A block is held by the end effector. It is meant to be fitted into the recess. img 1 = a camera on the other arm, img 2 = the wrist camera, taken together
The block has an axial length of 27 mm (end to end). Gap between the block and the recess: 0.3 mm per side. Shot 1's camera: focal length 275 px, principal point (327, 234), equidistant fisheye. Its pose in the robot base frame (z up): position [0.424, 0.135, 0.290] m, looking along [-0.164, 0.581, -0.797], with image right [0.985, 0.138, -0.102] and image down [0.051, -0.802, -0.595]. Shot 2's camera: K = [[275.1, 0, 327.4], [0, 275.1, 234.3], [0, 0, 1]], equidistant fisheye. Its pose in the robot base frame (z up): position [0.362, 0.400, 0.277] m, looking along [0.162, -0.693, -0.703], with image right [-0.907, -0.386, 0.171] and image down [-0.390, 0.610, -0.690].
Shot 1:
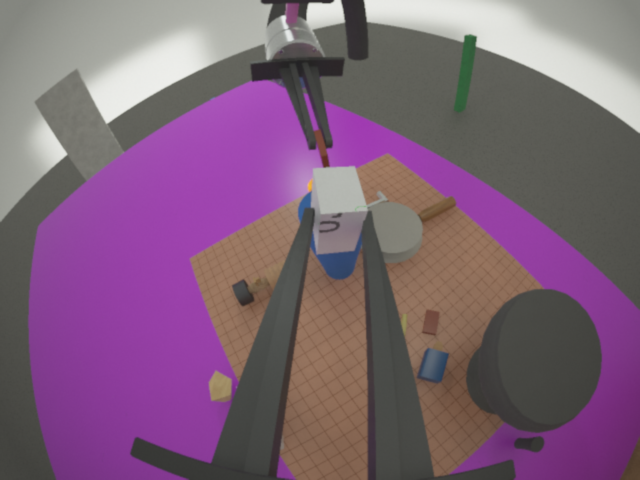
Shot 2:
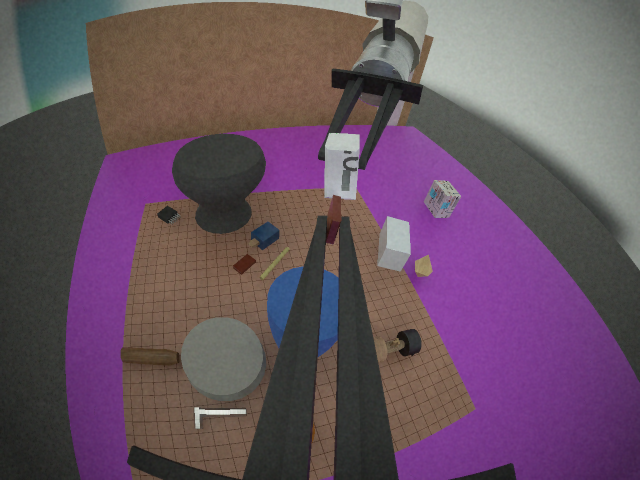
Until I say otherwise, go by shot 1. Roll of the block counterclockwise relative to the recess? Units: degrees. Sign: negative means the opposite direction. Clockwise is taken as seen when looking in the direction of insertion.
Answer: -12.6
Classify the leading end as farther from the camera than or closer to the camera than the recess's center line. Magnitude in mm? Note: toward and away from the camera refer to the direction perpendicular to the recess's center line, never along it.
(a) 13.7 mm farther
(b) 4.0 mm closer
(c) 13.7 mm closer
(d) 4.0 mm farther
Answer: d
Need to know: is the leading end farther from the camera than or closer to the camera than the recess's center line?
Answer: Farther
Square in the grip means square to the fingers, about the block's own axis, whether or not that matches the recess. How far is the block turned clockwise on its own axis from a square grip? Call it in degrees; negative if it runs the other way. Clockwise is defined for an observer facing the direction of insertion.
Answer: 12.4
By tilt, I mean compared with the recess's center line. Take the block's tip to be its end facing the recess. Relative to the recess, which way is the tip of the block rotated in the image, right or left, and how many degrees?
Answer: Right, 2.8 degrees
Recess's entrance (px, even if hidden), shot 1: (323, 193)
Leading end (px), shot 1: (325, 163)
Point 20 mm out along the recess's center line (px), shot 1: (319, 169)
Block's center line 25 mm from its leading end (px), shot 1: (318, 138)
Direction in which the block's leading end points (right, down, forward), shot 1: [0.21, 0.86, -0.46]
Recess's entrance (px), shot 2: (345, 180)
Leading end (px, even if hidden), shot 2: (333, 206)
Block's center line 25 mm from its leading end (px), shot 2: (332, 230)
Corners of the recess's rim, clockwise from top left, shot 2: (342, 169), (350, 170), (349, 191), (341, 190)
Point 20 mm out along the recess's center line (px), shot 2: (344, 195)
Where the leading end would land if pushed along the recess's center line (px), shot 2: (337, 183)
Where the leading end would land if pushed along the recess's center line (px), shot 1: (332, 196)
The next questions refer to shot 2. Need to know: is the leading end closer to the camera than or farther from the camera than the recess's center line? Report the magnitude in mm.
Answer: Farther, 3.2 mm
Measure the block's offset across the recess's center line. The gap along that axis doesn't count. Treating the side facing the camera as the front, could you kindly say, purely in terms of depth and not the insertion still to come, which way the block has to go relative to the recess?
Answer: Toward the front
